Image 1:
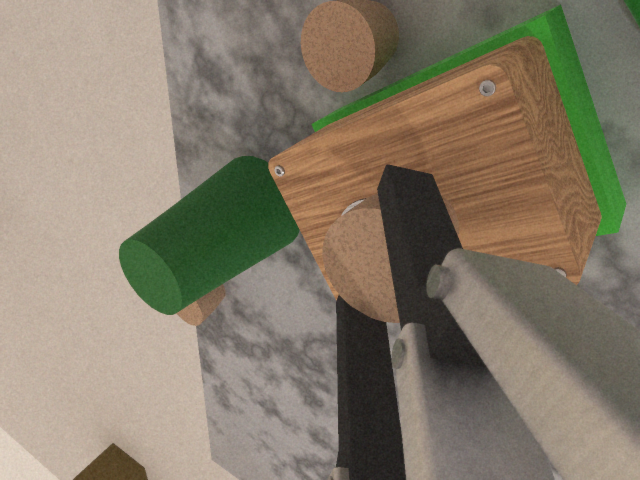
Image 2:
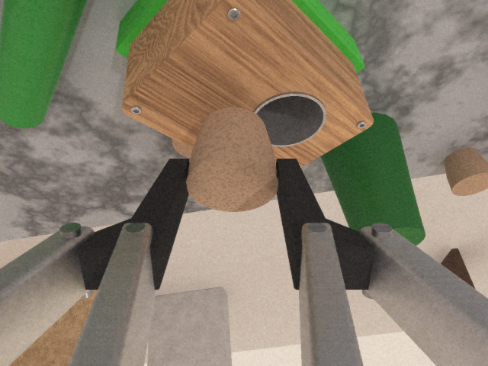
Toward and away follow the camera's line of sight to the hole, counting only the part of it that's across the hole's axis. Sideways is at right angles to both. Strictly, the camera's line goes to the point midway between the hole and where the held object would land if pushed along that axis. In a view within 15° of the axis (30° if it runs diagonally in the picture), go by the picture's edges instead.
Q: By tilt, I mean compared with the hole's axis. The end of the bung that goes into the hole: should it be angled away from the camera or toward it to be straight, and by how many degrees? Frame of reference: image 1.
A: Toward the camera, 6°
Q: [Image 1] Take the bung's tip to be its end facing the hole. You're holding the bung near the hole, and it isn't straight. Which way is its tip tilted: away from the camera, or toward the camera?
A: away
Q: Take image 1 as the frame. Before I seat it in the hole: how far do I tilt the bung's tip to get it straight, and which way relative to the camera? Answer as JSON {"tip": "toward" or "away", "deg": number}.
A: {"tip": "toward", "deg": 6}
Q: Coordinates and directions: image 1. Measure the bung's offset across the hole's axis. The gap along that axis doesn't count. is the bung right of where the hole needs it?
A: yes
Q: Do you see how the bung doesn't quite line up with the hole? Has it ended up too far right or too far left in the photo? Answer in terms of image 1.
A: It's ended up too far right.
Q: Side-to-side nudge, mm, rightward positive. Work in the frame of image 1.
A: -4.1 mm
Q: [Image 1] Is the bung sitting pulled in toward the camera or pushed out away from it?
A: Pulled in toward the camera, 27.3 mm.
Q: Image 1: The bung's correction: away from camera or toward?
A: Away from the camera.
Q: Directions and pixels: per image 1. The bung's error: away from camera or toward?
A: Toward the camera.
